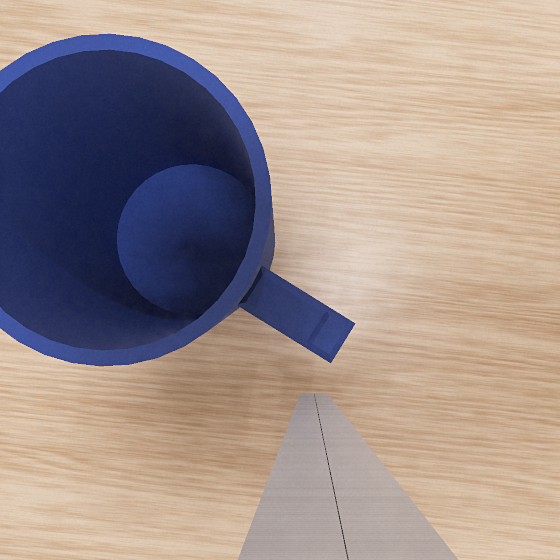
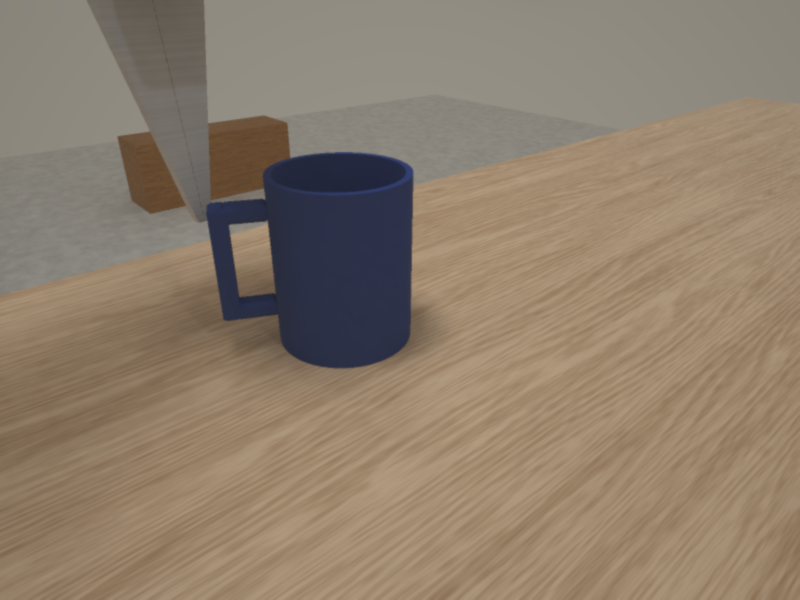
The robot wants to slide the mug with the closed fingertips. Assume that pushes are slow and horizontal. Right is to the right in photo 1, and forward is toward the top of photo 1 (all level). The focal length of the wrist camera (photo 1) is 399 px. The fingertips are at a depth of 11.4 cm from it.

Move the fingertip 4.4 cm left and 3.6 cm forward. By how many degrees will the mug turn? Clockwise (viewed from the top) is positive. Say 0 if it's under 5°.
18

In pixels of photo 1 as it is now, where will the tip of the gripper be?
[159, 274]

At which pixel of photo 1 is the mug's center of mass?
[185, 239]

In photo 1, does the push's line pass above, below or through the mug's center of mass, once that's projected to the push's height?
Below it

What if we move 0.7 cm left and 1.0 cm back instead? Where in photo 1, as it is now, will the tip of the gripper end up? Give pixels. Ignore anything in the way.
[289, 433]

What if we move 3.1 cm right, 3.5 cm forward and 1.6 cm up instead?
[445, 275]

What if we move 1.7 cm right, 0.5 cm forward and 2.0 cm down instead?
[360, 366]

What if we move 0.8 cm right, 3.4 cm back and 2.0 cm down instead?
[331, 481]

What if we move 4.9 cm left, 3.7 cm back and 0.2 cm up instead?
[139, 534]

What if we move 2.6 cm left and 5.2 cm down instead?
[239, 361]
